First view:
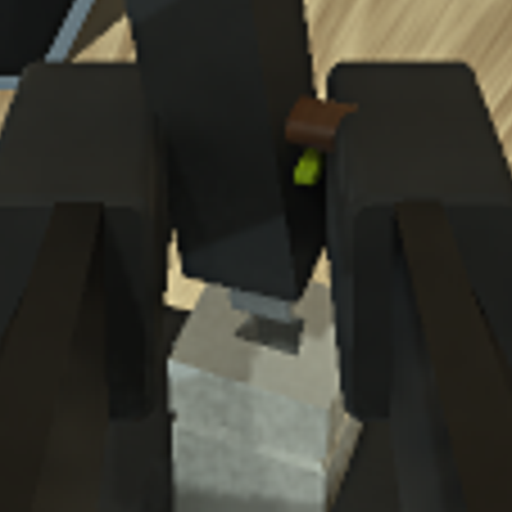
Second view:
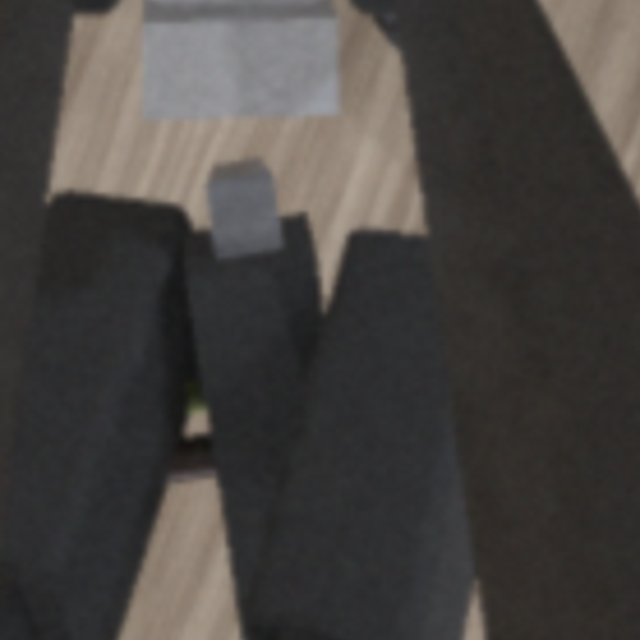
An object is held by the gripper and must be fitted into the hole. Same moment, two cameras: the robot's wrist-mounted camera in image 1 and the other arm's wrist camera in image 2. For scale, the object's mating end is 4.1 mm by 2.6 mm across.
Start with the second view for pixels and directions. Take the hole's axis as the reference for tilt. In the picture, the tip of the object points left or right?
left
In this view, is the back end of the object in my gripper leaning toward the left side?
No
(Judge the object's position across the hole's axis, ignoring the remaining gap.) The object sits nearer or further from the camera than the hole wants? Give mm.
Nearer, 1.3 mm.
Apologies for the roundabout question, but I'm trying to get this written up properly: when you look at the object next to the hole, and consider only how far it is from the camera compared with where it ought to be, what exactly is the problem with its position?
It's too close to the camera
